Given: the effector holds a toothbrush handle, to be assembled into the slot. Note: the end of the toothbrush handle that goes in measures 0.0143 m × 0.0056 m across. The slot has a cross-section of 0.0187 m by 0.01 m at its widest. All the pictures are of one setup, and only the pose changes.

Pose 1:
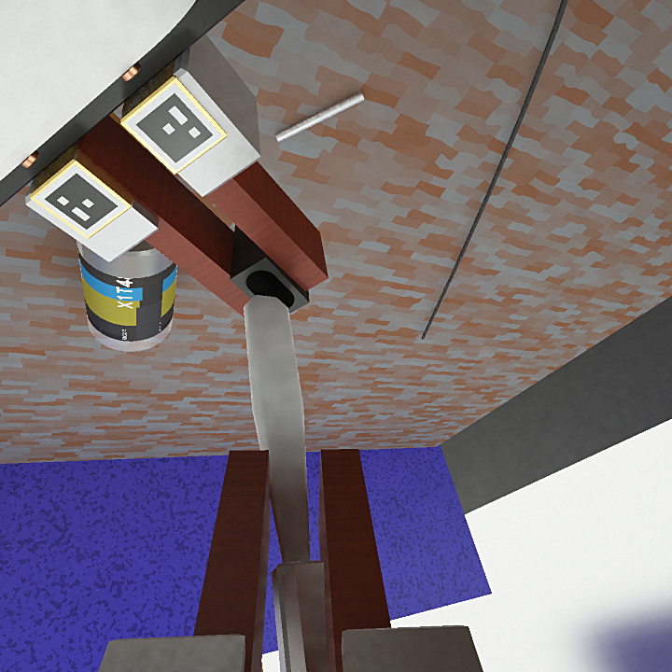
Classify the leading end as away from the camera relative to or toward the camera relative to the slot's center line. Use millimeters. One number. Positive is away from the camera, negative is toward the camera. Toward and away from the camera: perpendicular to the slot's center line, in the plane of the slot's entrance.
+1.6
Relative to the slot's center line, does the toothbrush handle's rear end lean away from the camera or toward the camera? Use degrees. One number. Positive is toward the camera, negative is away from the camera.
-7
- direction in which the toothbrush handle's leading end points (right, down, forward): [-0.17, -0.79, 0.59]

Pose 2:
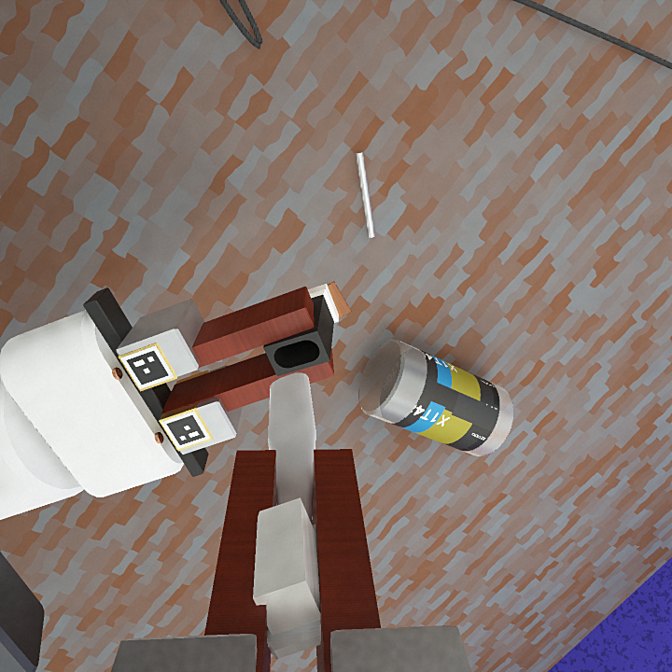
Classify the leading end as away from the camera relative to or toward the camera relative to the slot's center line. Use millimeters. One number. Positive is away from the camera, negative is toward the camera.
0.0
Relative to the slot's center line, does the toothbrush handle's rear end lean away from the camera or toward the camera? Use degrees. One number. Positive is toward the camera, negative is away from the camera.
+10
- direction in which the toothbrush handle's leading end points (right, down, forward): [-0.11, -0.34, 0.93]

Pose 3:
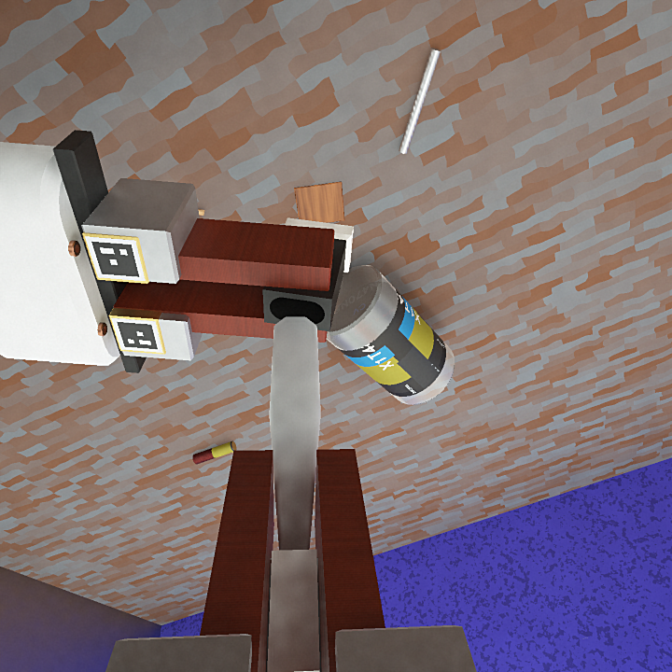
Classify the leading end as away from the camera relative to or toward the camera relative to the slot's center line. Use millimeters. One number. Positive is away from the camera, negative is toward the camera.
+3.3
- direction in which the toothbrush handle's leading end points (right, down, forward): [-0.05, -0.68, 0.73]

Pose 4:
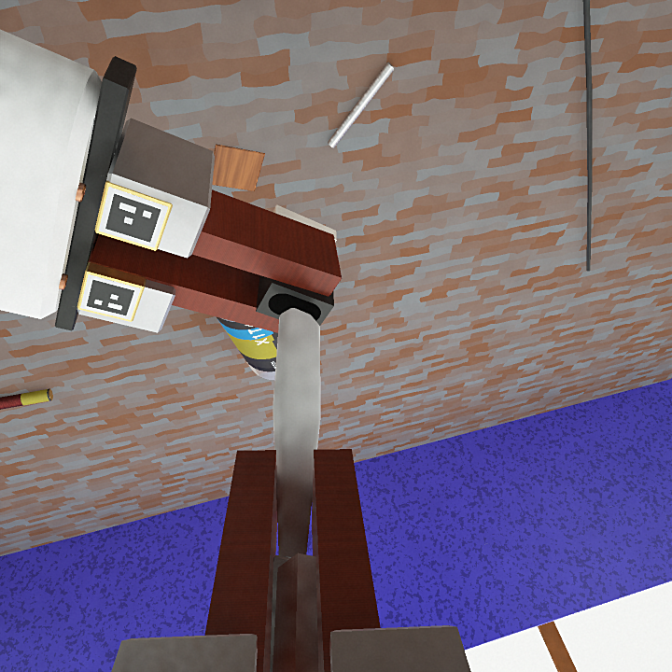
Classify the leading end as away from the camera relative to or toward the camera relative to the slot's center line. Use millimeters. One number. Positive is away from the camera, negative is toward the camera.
-1.9
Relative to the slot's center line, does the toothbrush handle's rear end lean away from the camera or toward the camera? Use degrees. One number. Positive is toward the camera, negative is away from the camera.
0
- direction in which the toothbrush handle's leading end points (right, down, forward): [-0.03, -0.72, 0.70]

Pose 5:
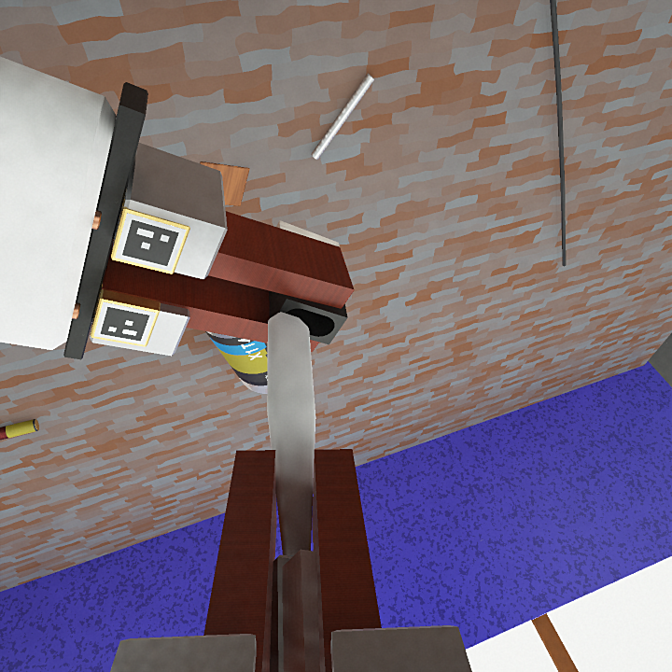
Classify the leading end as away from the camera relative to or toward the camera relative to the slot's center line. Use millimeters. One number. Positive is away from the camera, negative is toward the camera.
-4.0
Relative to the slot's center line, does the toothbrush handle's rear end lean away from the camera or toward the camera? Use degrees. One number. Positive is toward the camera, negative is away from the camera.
+1
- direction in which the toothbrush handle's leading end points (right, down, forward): [-0.09, -0.69, 0.71]

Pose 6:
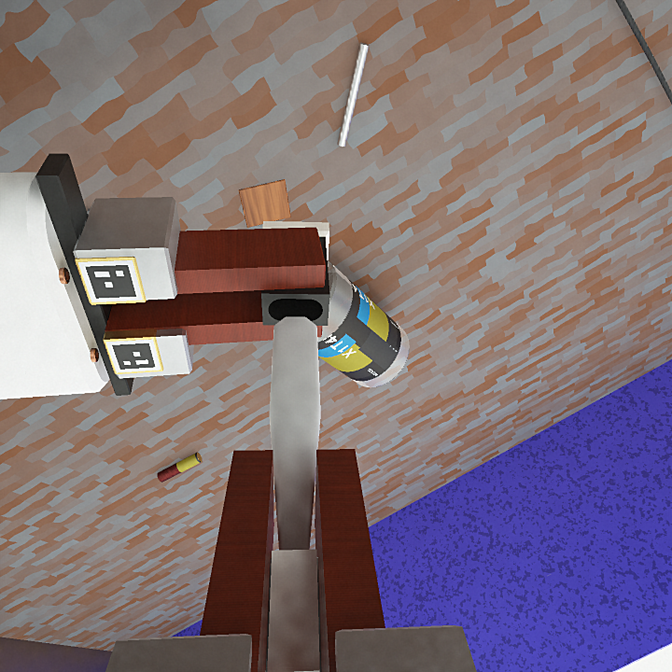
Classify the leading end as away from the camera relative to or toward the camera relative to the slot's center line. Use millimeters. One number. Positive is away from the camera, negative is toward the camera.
0.0
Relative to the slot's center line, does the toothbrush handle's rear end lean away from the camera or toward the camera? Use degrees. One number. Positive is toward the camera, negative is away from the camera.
0
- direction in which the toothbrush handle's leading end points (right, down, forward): [-0.05, -0.68, 0.73]

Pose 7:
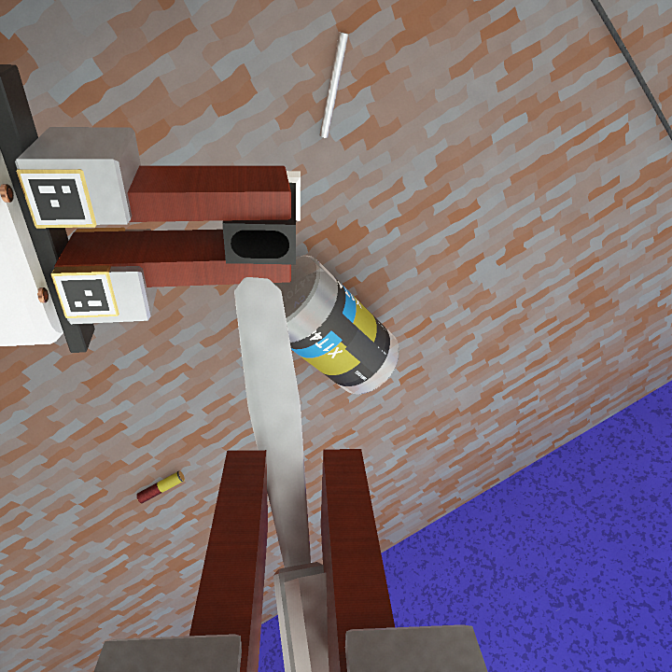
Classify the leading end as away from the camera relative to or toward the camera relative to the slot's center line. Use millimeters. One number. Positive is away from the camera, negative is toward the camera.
+4.1
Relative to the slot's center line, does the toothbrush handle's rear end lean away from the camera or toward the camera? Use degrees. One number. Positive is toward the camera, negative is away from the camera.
-23
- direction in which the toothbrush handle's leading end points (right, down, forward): [-0.19, -0.87, 0.45]

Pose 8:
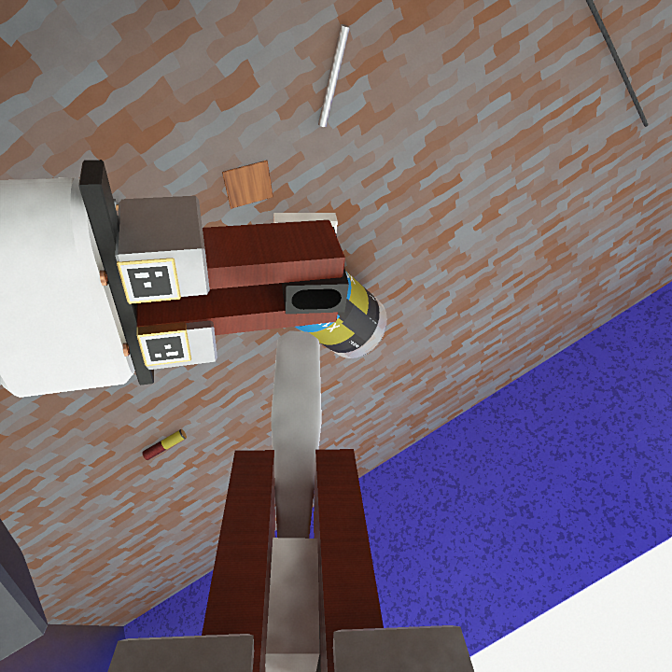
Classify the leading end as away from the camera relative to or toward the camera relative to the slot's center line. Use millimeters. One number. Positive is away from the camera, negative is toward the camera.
-1.5
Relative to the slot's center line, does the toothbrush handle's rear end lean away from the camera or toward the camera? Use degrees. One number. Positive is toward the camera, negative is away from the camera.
+11
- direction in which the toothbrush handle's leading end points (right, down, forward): [-0.04, -0.60, 0.80]
